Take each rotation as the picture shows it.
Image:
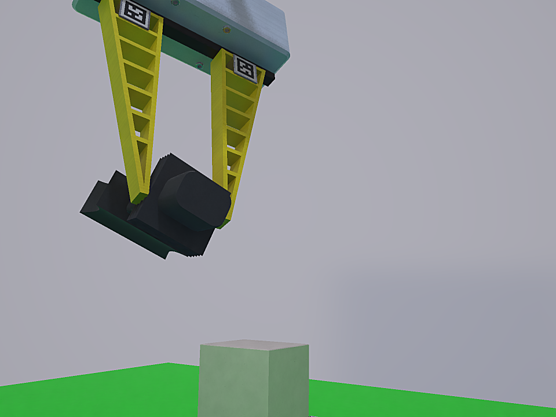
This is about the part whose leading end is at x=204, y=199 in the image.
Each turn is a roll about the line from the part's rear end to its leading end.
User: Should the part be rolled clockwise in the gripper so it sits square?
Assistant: no

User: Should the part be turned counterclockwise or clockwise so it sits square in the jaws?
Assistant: counterclockwise
